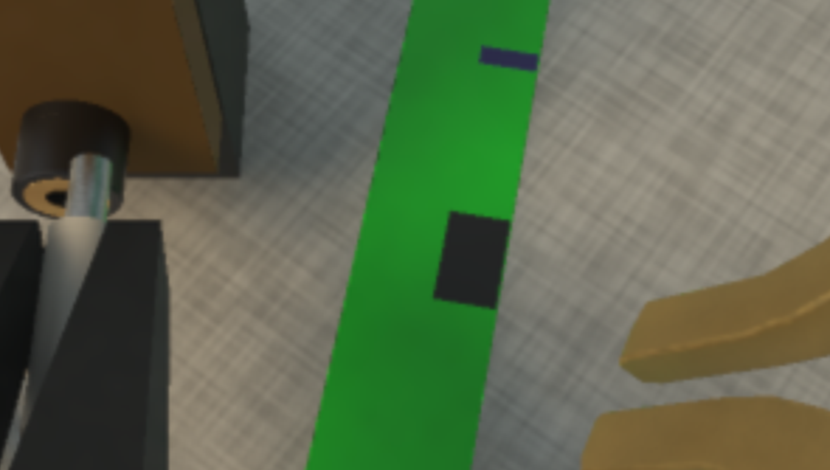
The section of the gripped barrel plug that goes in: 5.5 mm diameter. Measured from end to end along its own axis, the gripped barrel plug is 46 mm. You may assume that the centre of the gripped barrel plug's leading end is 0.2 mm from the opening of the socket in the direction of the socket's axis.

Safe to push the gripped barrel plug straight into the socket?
No. Shift the gripped barrel plug 3 mm to the left and 14 mm away from the viewer. Then slide it straight in.
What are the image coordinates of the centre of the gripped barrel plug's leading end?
(93, 159)
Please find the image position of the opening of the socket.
(66, 199)
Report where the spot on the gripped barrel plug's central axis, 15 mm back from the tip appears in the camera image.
(80, 259)
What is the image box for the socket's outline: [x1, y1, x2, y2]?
[45, 189, 88, 208]
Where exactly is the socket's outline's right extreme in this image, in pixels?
(88, 201)
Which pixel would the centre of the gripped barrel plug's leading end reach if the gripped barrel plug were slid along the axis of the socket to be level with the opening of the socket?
(93, 158)
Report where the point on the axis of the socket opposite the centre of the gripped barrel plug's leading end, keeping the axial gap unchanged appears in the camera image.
(66, 200)
